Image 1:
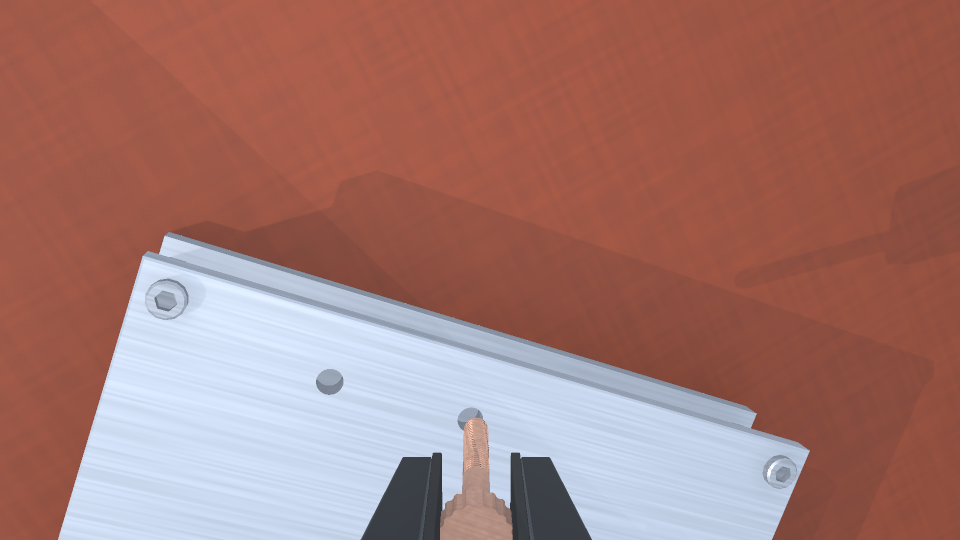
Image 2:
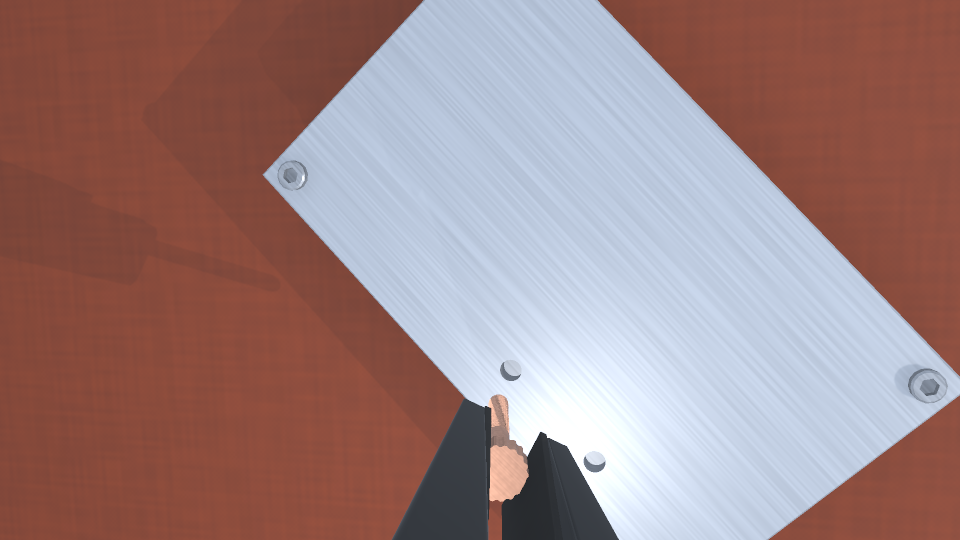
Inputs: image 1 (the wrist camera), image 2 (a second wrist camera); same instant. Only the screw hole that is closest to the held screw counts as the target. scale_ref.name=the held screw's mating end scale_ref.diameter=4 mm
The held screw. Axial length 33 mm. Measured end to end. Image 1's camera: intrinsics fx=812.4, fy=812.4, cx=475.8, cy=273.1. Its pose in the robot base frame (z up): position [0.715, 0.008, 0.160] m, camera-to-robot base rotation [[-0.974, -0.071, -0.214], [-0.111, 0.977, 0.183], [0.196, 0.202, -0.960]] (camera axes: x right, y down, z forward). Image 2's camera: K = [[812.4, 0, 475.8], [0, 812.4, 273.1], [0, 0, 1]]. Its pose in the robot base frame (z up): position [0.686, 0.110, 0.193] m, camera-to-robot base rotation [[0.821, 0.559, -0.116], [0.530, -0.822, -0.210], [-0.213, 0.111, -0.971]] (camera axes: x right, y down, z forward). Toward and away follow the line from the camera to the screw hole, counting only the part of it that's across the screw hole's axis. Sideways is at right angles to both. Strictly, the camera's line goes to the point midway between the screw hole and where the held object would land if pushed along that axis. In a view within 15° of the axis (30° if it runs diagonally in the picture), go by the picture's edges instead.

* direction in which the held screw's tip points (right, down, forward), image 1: [0.00, -0.23, 0.97]
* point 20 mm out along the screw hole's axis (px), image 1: [494, 467]
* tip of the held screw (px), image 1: [476, 428]
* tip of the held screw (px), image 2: [498, 403]
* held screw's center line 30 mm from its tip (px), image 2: [498, 465]
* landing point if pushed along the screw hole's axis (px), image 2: [509, 387]
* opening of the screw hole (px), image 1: [470, 419]
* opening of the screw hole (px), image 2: [510, 370]
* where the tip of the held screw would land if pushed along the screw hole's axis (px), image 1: [462, 401]
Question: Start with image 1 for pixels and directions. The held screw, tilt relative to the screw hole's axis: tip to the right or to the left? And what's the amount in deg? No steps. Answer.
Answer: right, 11°
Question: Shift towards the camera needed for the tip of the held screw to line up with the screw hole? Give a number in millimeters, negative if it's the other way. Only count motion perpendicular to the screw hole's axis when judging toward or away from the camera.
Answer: -3.9
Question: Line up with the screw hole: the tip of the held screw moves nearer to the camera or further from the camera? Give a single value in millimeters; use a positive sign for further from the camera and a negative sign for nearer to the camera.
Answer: 3.9
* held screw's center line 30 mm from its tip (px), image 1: [476, 525]
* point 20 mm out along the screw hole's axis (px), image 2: [492, 394]
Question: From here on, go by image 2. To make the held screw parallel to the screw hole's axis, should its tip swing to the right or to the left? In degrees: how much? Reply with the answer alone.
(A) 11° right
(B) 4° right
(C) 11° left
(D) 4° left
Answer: A
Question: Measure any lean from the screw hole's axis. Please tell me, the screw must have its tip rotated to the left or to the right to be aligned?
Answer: To the right.
